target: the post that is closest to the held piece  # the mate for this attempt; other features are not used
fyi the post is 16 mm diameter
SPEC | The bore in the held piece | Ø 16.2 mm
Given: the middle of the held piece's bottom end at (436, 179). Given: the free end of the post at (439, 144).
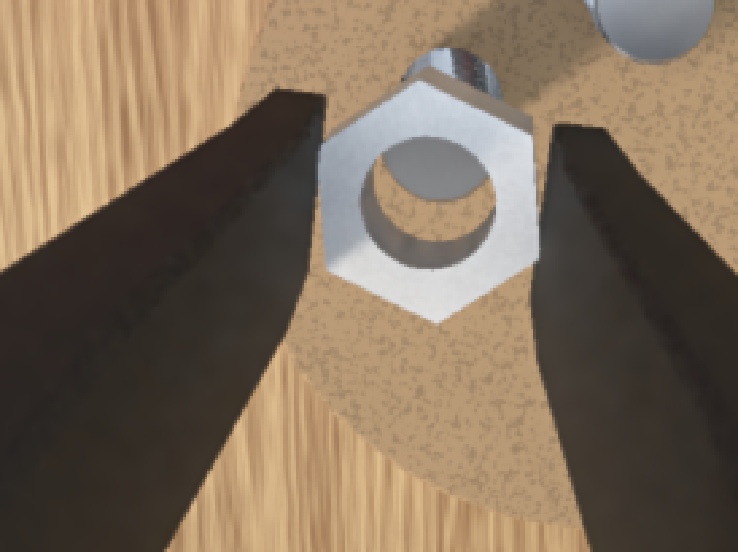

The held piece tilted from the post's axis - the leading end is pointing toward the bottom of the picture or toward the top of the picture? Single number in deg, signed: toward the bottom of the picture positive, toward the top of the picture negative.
1
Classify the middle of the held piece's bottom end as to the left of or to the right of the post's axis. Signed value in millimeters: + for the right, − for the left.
-0.4
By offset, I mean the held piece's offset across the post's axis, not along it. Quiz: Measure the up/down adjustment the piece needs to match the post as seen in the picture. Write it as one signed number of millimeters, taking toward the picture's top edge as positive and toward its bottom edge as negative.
+4.4 mm
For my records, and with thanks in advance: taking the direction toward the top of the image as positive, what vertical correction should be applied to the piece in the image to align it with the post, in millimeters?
+4.4 mm
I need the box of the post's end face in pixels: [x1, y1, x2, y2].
[383, 89, 496, 199]
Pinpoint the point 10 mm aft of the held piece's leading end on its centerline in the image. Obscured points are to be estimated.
(430, 196)
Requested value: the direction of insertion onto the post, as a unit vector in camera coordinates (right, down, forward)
[0.02, -0.17, 0.99]
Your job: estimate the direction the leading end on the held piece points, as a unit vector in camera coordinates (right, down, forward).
[0.05, -0.14, 0.99]
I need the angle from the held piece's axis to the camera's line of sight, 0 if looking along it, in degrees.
13°
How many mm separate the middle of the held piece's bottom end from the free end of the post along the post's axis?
Hard to tell when looking along the axis: probably 0 to 13 mm. A side view would settle it.
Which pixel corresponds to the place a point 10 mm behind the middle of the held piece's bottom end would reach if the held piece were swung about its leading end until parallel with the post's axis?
(432, 198)
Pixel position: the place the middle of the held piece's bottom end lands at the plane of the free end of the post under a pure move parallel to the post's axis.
(437, 177)
